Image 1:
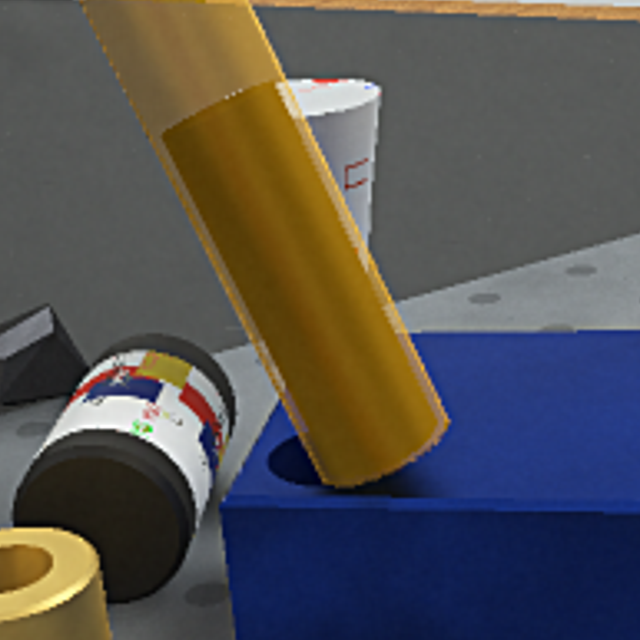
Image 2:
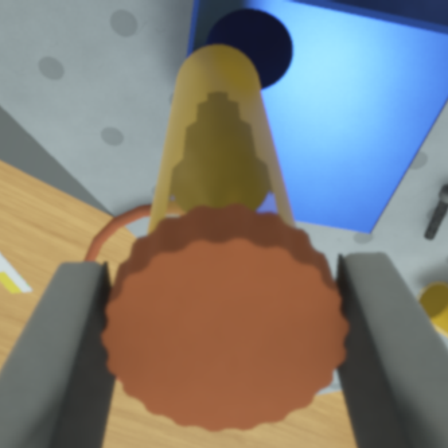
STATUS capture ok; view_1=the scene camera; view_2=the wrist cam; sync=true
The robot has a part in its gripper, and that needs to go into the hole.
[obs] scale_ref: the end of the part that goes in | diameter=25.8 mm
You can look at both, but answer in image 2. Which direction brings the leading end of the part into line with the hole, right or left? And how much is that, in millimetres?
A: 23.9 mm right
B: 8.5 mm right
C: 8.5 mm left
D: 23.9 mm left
B

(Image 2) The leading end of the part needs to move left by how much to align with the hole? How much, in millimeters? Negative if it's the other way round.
-8.5

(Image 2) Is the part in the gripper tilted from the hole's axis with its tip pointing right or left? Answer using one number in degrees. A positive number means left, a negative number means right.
+3

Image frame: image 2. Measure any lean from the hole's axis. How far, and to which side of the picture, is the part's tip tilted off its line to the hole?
3° to the left

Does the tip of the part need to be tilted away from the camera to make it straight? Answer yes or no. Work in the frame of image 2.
no

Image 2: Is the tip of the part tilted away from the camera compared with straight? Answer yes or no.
yes

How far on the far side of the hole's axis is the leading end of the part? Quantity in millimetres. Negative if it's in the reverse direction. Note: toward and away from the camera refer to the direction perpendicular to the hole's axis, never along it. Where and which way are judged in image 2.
+10.5

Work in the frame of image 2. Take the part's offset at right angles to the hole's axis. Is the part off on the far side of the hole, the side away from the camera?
Yes
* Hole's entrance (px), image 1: (336, 455)
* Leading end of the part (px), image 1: (386, 452)
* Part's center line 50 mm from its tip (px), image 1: (267, 210)
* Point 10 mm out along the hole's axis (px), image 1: (331, 407)
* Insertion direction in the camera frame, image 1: [0.10, 0.92, 0.37]
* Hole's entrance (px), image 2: (249, 52)
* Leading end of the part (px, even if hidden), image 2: (217, 89)
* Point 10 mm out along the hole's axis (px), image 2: (247, 72)
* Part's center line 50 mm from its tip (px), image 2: (219, 145)
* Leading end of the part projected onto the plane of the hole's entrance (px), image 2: (218, 81)
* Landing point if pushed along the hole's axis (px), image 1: (388, 473)
